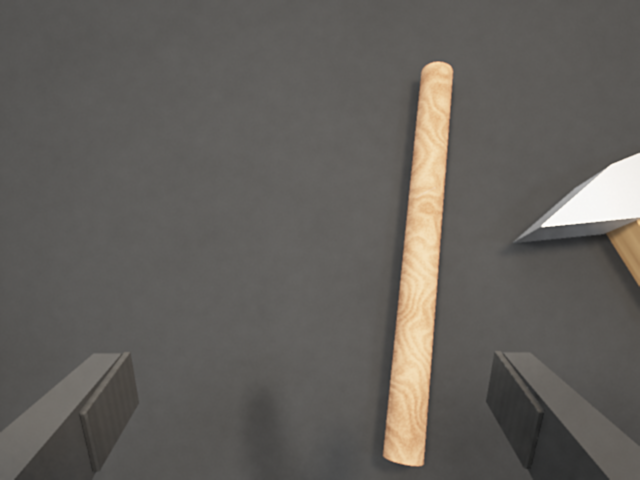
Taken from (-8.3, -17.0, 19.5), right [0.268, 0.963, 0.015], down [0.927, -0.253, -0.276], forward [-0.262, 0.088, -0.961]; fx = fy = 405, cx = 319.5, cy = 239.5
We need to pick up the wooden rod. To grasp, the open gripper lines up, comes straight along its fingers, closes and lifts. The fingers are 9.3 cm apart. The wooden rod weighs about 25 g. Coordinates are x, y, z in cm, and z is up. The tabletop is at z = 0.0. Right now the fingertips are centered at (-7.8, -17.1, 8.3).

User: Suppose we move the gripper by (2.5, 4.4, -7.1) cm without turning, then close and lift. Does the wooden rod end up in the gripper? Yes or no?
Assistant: Yes

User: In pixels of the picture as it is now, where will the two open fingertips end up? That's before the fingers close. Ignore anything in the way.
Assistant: (320, 400) and (539, 399)

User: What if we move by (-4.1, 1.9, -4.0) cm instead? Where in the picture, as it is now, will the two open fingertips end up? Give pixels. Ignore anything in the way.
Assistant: (212, 249) and (452, 249)

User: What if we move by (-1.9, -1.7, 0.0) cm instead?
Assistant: (62, 322) and (406, 321)
